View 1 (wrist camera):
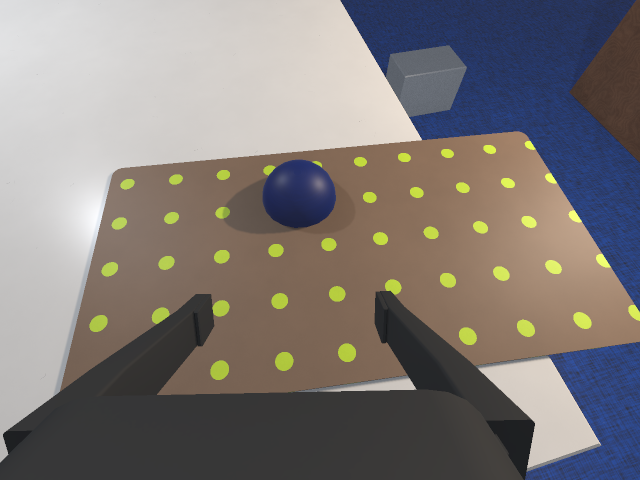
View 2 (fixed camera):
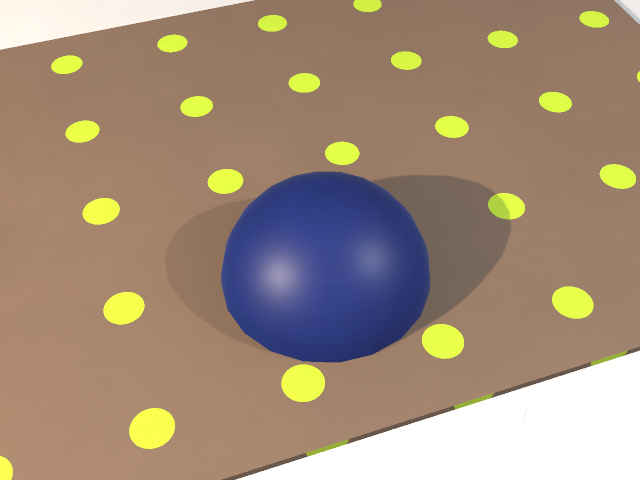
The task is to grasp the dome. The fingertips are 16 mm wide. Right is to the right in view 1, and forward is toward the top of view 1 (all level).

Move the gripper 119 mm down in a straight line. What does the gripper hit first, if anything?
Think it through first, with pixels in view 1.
Path of the gripper's tip: (294, 308) to (303, 360)
Height above the table: 111 mm to -8 mm
After 107 mm, a finger hits the table at (250, 367).
Answer: The table
